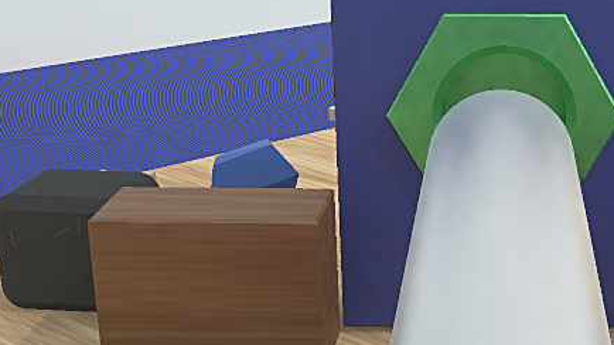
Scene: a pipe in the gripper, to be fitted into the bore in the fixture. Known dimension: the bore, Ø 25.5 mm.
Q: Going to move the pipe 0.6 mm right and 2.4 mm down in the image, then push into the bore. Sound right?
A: Yes. It's already straight, so go ahead.
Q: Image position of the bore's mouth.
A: [504, 117]
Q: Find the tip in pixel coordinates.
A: [501, 161]
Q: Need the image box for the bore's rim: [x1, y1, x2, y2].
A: [442, 56, 566, 177]
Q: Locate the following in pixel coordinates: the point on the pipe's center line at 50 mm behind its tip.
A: [500, 257]
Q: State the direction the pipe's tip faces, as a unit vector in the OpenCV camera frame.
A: [-0.01, -0.33, 0.94]
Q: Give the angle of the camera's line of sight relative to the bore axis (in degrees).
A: 13 degrees
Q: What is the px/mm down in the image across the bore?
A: 4.8
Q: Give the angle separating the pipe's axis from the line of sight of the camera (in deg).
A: 15 degrees
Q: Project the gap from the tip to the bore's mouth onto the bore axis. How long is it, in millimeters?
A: Hard to tell from nearly end-on: roughly 36 to 64 mm. A look from the side would settle it.
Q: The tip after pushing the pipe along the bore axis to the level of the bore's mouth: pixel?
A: [501, 105]
